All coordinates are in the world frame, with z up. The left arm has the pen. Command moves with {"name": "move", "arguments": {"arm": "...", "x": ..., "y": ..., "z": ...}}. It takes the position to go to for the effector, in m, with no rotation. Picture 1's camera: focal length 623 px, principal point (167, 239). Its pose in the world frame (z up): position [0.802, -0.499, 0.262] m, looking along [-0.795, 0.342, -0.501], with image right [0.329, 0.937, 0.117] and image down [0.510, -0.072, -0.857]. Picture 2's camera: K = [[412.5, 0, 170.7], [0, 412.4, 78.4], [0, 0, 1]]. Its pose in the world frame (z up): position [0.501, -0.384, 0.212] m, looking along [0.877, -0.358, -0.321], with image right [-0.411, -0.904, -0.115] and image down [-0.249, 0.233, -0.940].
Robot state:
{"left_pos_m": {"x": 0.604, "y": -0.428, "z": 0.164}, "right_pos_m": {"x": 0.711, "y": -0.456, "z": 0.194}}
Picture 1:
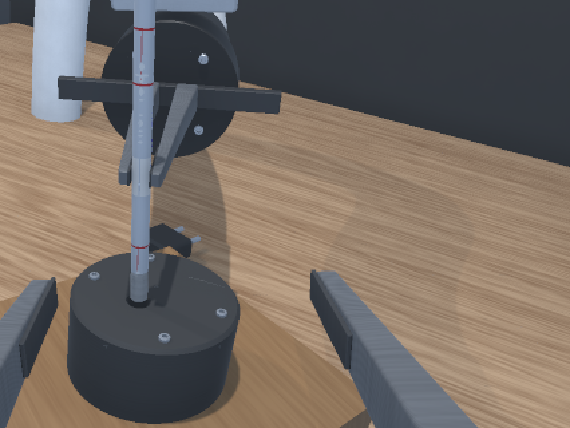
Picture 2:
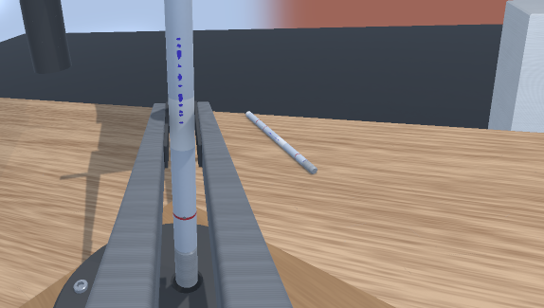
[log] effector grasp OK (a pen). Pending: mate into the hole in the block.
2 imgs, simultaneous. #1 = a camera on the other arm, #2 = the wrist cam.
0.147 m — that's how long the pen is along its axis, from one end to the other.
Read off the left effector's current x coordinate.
0.604 m

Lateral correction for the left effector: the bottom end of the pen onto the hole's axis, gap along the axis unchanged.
{"name": "move", "arguments": {"arm": "left", "x": 0.605, "y": -0.428, "z": 0.164}}

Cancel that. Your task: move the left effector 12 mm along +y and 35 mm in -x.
{"name": "move", "arguments": {"arm": "left", "x": 0.569, "y": -0.416, "z": 0.164}}
